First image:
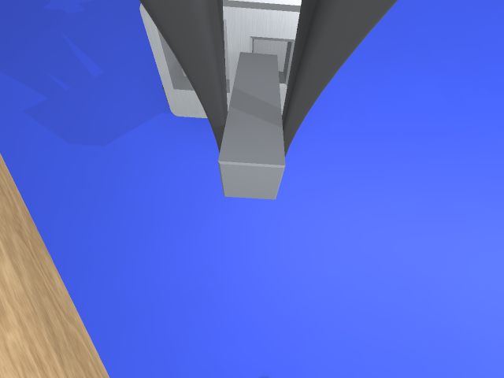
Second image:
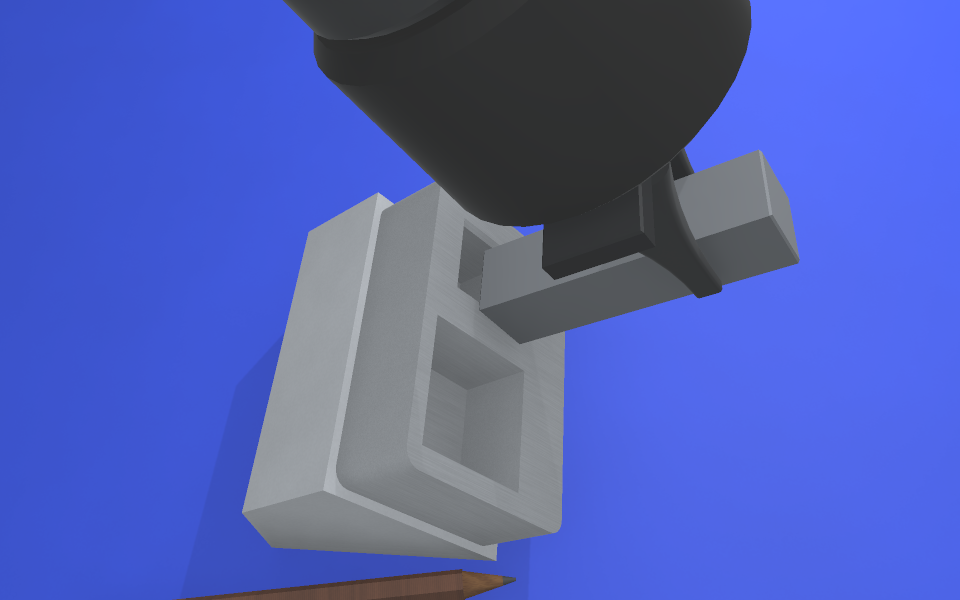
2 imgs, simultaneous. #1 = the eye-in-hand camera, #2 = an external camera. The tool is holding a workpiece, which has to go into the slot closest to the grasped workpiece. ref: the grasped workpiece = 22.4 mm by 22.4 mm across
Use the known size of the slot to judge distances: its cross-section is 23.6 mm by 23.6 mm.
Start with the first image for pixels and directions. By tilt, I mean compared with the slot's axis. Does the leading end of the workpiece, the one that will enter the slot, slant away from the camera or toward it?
toward
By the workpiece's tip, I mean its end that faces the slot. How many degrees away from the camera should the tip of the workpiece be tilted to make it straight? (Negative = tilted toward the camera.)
6°
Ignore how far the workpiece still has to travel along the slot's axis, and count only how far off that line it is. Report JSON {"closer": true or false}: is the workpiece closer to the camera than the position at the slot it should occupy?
{"closer": false}
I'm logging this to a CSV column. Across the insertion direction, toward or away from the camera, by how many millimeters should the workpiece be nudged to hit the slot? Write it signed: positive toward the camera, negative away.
4.6
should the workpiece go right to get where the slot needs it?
yes
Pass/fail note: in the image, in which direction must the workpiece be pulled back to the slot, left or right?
Right
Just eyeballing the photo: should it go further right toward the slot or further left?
It should go further right.
